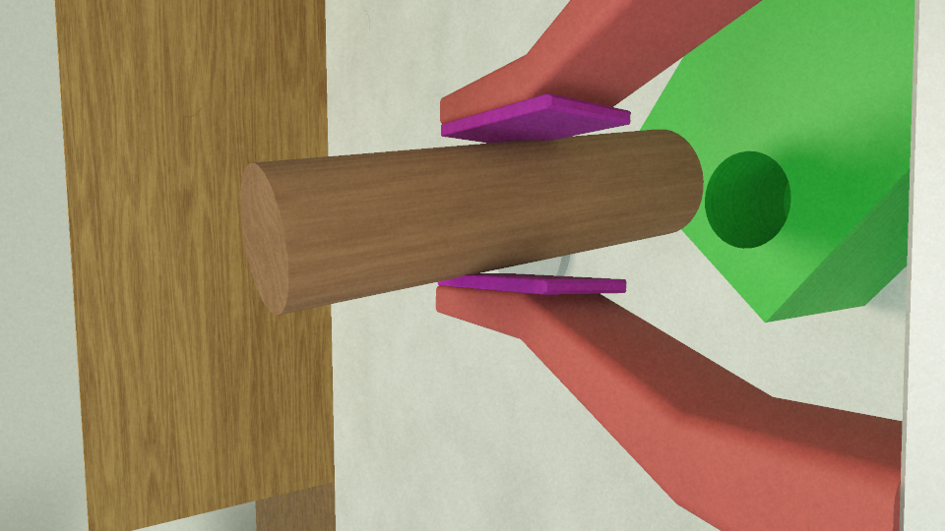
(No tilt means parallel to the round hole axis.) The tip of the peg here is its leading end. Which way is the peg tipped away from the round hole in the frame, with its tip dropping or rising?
rising
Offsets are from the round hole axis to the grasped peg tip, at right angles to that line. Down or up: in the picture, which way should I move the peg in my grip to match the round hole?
down
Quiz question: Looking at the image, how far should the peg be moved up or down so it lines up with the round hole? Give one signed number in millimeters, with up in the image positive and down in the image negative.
-3.4 mm
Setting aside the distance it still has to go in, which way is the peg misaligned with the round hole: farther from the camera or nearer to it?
Farther
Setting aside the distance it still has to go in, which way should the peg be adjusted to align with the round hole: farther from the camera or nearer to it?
Nearer
